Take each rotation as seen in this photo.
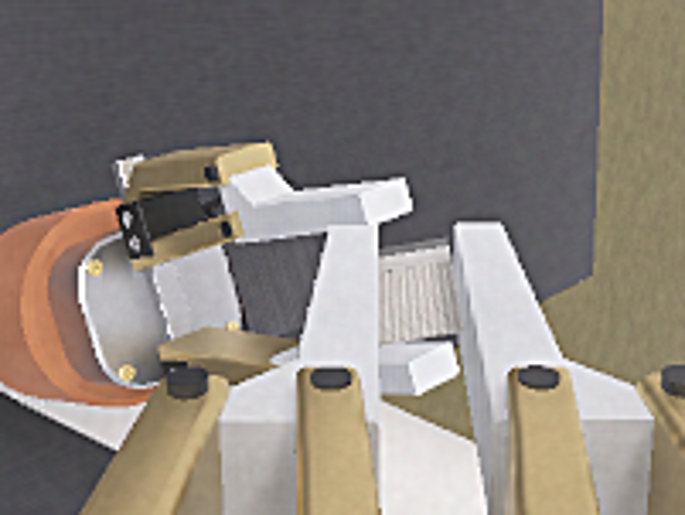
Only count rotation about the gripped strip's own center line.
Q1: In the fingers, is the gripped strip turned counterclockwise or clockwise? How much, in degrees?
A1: 10° counterclockwise
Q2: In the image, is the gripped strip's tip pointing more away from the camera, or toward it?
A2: Away
